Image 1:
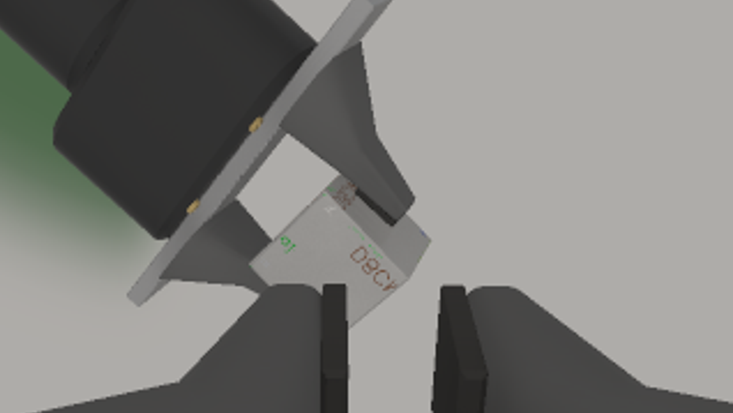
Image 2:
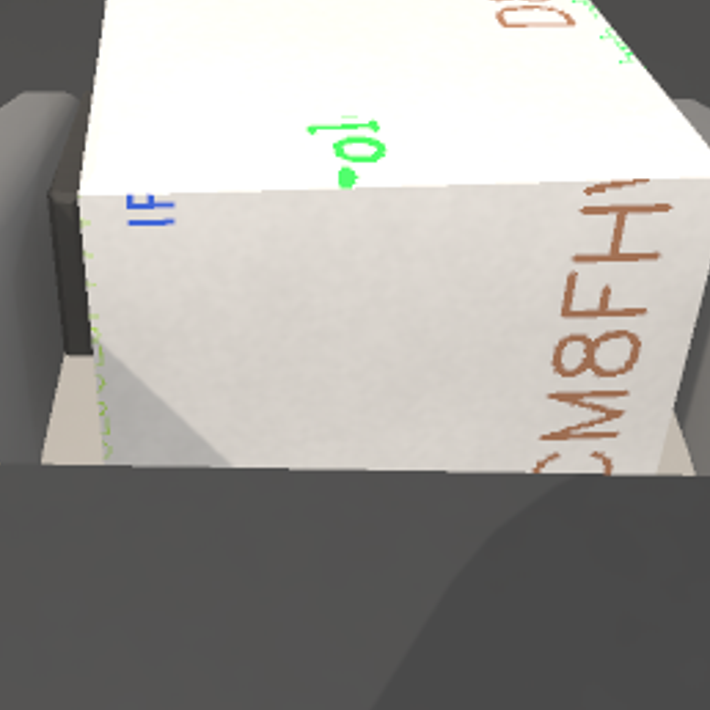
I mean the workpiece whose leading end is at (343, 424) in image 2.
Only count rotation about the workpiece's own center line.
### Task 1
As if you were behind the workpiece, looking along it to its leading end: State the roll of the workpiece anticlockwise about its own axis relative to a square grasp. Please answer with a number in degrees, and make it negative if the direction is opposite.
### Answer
4.6
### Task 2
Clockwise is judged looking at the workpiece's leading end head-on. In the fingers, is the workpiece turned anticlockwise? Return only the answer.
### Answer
no
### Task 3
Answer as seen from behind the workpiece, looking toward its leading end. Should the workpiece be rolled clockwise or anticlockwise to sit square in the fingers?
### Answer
clockwise
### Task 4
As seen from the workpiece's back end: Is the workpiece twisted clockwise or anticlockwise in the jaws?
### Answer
anticlockwise
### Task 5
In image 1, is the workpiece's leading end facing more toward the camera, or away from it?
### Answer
toward
